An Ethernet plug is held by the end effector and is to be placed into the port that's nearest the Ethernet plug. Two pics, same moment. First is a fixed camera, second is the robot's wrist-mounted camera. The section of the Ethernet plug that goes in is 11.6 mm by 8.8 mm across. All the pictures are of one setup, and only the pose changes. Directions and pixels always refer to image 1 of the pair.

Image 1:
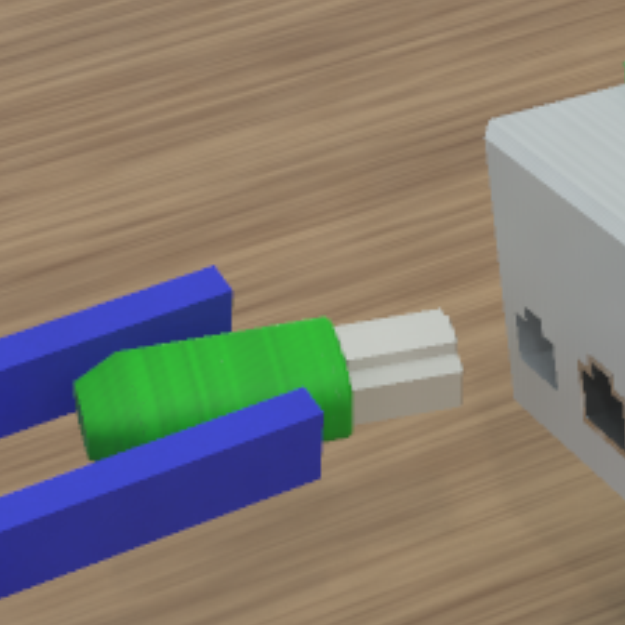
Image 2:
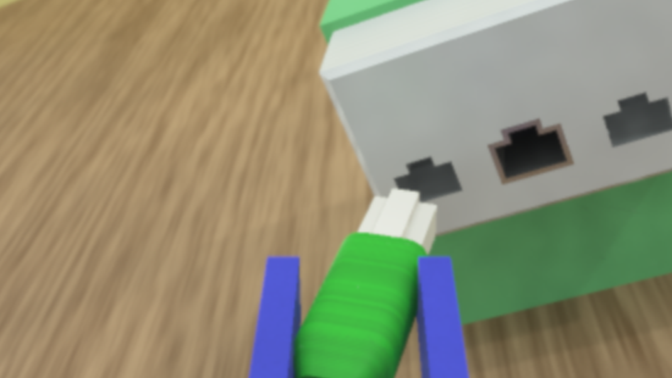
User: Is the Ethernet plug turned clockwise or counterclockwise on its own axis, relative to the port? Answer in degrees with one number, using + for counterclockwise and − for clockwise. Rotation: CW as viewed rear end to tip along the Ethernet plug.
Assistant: -21.9
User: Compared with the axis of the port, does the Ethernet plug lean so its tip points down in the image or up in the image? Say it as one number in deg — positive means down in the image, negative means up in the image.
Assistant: 6.1
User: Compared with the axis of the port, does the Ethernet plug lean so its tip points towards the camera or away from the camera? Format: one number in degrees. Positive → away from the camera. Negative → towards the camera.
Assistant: -7.6
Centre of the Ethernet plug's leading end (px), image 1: (452, 357)
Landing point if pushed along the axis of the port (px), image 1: (524, 336)

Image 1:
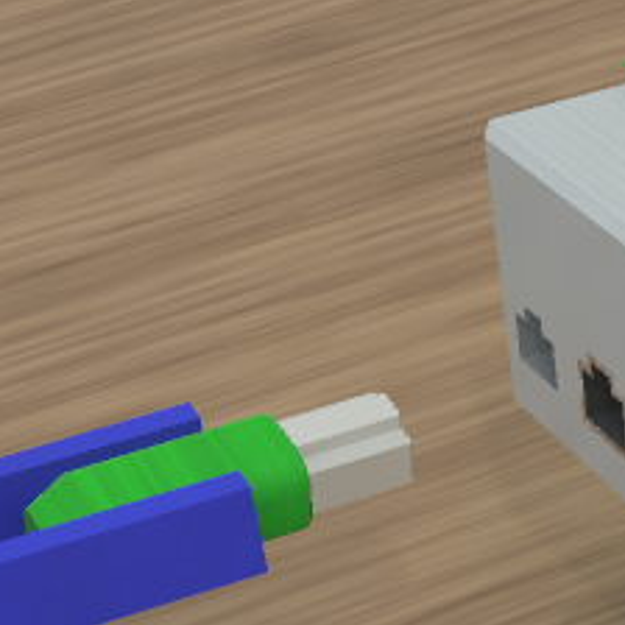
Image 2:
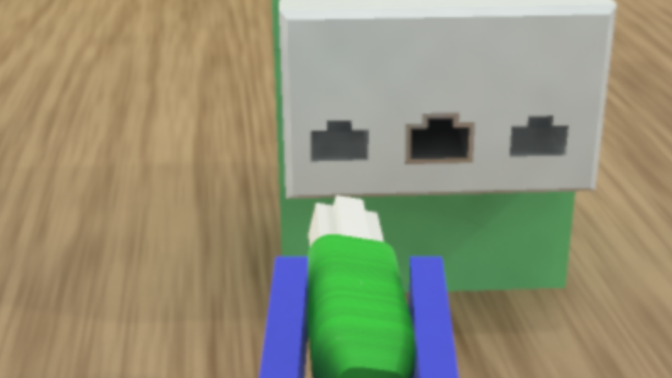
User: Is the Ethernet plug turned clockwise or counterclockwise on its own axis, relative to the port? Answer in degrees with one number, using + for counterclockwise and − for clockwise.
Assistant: -13.2
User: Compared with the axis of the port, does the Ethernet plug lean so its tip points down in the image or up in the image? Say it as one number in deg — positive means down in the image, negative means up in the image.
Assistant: -0.9
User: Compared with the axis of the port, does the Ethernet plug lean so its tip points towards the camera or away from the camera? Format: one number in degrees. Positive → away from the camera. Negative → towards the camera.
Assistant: 2.1
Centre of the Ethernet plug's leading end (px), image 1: (394, 436)
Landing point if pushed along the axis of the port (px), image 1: (540, 393)

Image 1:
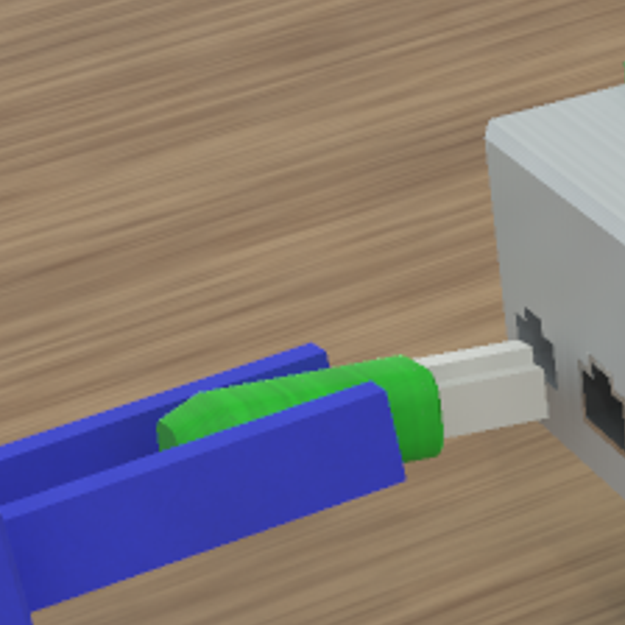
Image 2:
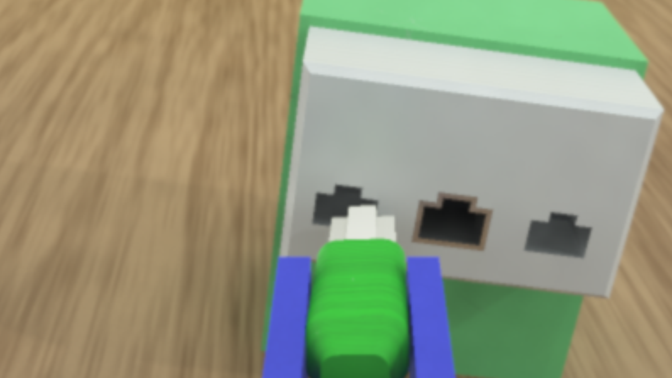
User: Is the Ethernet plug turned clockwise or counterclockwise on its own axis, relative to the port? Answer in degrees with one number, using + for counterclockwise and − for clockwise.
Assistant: 10.8
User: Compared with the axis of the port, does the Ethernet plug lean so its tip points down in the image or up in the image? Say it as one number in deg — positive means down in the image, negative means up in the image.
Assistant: 5.0
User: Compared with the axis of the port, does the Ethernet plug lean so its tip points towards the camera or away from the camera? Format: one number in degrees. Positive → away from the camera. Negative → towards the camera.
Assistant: 0.6
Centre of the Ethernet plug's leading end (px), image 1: (530, 383)
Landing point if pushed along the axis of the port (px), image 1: (550, 377)

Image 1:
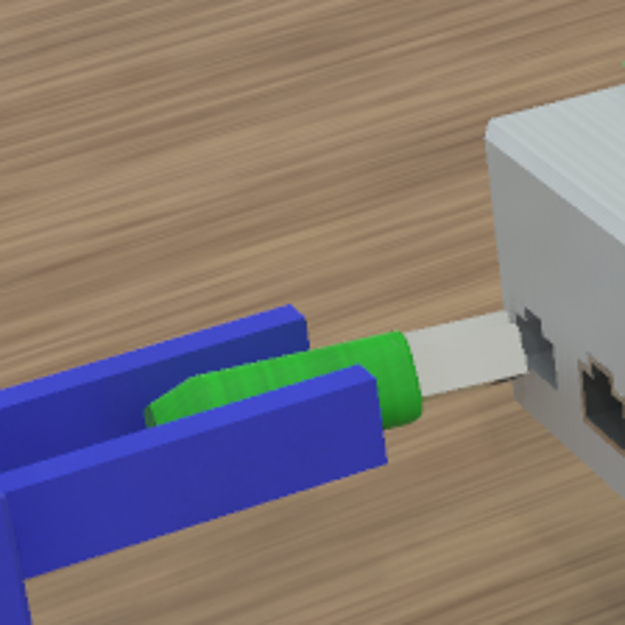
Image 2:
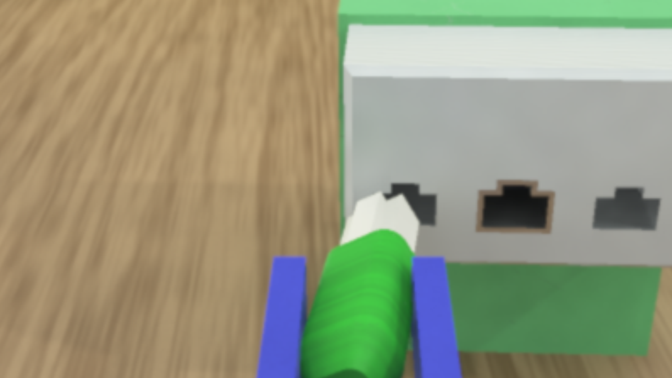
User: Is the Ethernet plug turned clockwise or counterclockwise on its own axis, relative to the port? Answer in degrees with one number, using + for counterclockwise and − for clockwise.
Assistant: 30.2
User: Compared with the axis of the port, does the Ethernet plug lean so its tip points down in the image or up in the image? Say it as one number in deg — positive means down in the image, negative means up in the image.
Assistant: 3.0
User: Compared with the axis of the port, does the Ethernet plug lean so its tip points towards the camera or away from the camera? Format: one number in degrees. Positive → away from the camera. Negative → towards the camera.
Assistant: -5.2
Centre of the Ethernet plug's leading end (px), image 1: (514, 352)
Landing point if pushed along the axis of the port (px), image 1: (525, 349)

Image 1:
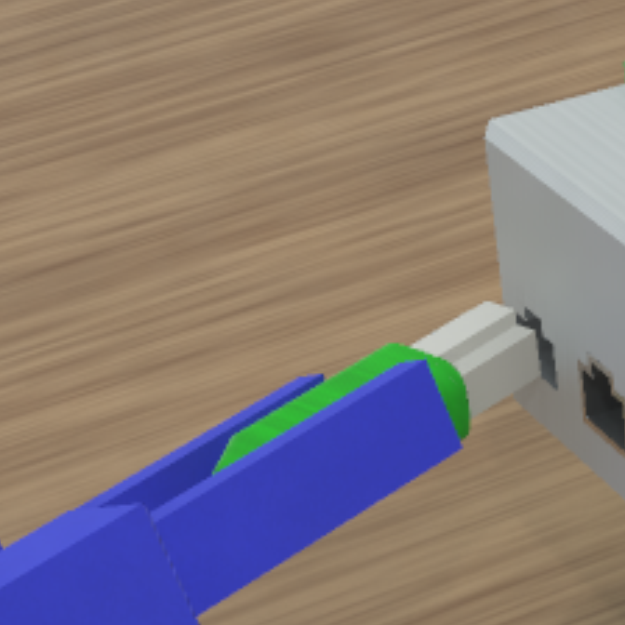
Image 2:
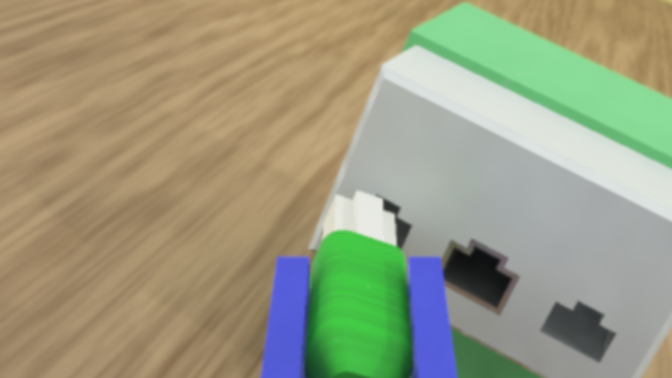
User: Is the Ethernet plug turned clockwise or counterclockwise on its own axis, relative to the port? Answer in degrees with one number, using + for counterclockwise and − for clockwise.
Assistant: -1.3
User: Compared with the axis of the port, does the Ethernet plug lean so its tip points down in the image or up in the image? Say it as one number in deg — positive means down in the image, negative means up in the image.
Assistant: -12.2
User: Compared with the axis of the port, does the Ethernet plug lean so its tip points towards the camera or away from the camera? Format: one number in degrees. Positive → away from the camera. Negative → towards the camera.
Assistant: 19.5
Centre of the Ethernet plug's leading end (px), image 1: (507, 341)
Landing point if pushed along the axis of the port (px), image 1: (524, 336)

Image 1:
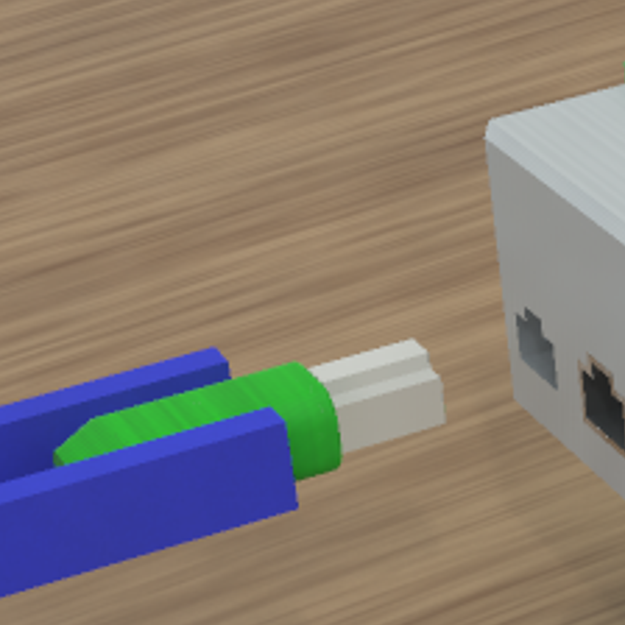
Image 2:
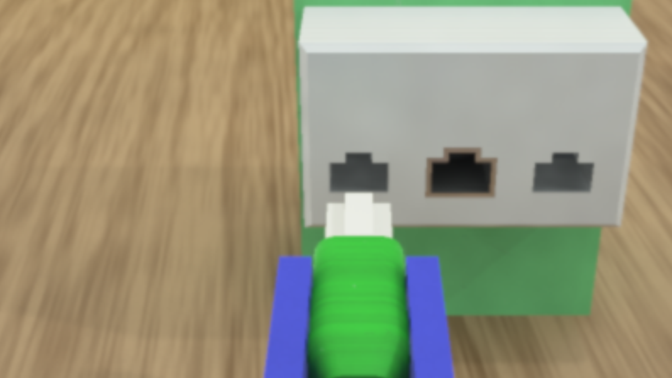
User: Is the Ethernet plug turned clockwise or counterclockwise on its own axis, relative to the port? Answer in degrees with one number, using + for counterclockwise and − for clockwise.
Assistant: 0.0
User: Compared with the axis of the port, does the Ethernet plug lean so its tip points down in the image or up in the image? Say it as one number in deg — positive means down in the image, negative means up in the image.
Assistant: 0.0
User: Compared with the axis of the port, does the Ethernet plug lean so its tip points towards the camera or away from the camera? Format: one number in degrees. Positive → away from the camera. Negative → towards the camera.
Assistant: 0.0
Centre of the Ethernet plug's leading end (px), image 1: (426, 383)
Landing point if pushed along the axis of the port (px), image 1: (536, 351)
